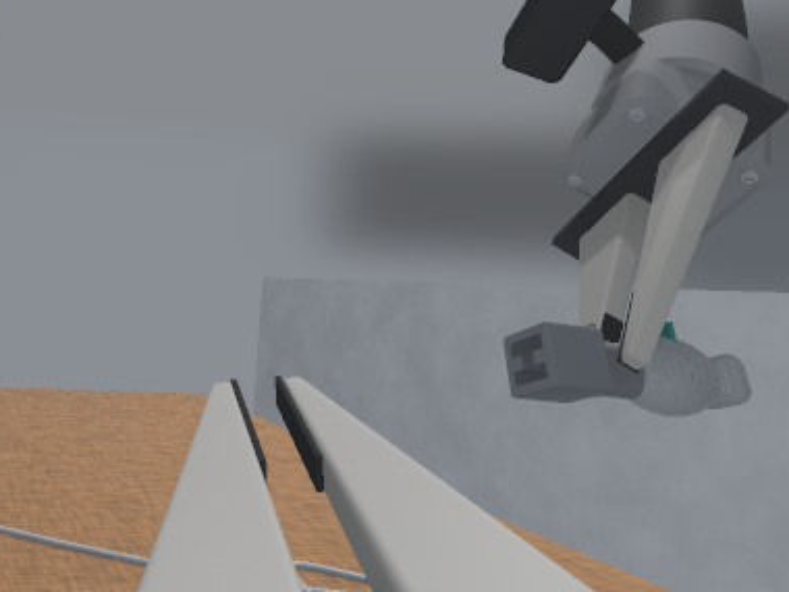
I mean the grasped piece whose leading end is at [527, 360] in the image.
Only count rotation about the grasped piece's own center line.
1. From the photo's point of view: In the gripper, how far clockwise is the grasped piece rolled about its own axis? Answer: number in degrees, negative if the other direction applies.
18
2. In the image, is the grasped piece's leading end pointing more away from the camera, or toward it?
Toward
